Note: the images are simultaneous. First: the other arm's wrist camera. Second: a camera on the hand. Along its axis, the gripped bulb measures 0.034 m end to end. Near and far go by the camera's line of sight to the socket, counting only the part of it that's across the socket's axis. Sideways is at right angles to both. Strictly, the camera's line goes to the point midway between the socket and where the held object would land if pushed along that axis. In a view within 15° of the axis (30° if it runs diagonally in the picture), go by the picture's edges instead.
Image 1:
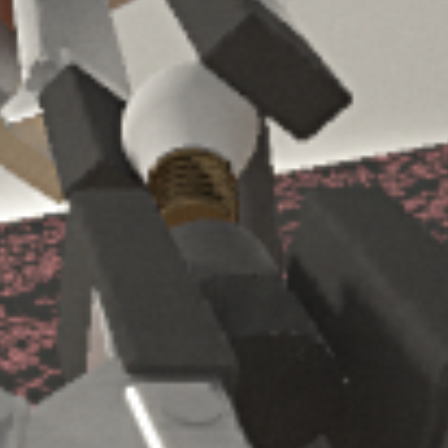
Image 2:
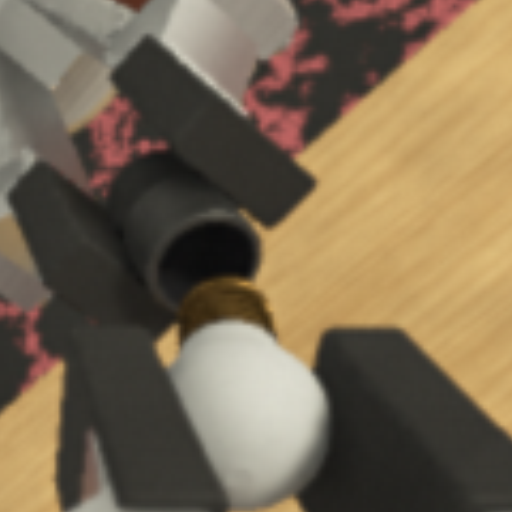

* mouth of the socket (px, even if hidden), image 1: (199, 277)
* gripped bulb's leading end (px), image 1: (193, 237)
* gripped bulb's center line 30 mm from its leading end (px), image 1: (187, 108)
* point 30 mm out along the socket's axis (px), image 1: (148, 174)
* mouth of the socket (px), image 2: (205, 266)
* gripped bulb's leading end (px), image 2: (224, 316)
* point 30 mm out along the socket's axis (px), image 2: (293, 388)
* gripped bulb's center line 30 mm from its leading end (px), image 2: (237, 454)
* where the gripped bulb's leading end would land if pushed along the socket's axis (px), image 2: (197, 277)
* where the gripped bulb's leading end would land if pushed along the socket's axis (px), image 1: (215, 279)

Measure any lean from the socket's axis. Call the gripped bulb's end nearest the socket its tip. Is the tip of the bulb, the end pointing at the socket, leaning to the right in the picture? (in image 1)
No

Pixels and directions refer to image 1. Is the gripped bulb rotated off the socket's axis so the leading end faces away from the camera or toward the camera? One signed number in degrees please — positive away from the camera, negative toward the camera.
7

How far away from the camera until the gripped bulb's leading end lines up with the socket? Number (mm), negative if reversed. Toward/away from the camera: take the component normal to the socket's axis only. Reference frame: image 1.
-1

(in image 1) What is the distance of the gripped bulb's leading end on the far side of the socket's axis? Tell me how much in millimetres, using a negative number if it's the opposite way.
1

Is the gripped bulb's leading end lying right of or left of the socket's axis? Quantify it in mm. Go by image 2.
left, 2 mm

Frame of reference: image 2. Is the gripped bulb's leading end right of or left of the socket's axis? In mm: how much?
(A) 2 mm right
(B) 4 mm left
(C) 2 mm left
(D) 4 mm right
C
